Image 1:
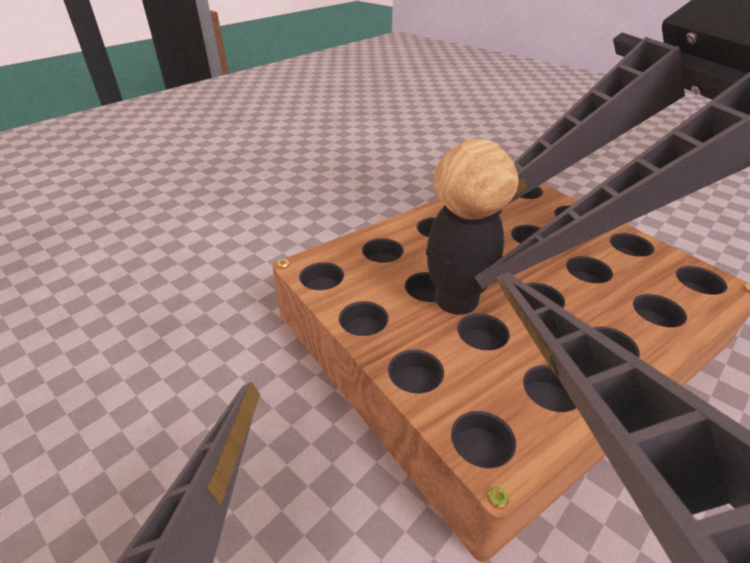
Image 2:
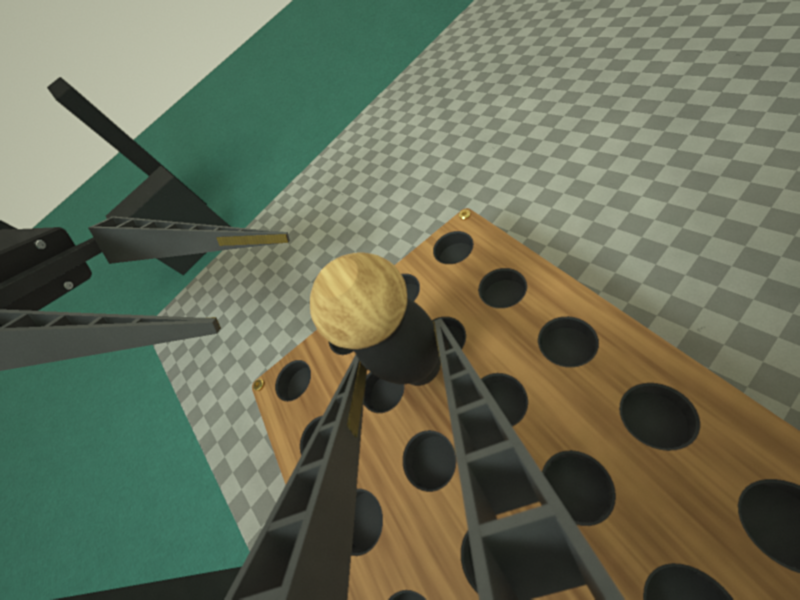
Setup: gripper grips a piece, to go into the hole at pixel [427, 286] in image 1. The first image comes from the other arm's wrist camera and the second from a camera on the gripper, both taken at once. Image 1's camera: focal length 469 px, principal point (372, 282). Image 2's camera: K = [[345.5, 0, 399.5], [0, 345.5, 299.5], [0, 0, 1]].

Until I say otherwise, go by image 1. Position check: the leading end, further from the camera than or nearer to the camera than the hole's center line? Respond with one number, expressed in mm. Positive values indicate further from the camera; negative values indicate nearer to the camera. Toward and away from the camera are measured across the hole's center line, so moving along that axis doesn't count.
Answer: -9
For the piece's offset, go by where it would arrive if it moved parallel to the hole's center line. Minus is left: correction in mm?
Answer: -15 mm
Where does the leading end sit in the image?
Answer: (456, 300)
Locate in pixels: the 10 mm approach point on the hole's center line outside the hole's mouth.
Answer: (429, 271)
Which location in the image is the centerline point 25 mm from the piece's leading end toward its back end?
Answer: (462, 260)
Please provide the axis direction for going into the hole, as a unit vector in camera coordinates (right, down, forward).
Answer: [0.00, 0.77, 0.64]
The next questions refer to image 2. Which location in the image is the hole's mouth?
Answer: (442, 337)
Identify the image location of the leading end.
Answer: (420, 364)
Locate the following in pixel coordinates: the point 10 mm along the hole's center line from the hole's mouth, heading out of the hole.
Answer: (436, 329)
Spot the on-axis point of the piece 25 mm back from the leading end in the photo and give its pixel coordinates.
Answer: (401, 345)
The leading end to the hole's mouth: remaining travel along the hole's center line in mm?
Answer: 1 mm
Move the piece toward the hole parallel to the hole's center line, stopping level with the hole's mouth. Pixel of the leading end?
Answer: (420, 365)
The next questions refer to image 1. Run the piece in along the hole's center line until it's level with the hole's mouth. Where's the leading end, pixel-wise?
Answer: (456, 301)
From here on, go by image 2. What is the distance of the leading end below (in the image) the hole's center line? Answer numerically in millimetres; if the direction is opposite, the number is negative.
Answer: +13
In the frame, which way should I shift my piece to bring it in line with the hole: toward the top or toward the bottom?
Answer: top
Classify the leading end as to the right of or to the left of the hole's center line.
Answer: Left
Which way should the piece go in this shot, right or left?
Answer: It should go right.
